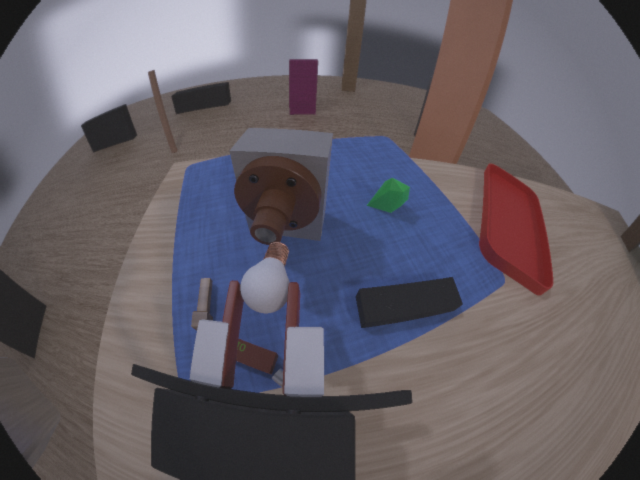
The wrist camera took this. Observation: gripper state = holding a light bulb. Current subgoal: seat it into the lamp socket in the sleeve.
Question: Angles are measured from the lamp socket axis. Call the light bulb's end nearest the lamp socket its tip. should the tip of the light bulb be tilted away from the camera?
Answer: no
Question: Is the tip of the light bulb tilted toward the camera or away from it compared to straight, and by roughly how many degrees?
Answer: Away from the camera, 9°
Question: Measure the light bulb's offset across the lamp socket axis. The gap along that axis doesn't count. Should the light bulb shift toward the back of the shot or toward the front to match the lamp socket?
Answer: Toward the back
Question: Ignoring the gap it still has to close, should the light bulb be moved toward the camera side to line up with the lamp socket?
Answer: No
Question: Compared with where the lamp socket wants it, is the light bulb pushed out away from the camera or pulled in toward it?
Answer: Pulled in
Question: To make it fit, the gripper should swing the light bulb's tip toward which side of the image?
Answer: Left
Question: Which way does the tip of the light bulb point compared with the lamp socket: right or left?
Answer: Right
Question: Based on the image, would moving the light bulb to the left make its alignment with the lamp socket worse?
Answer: No
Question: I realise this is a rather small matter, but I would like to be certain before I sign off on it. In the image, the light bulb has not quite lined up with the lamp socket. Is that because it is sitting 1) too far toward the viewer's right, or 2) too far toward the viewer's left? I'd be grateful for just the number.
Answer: 1
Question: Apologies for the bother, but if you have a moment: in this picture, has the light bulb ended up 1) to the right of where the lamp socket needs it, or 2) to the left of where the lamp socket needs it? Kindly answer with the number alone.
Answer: 1
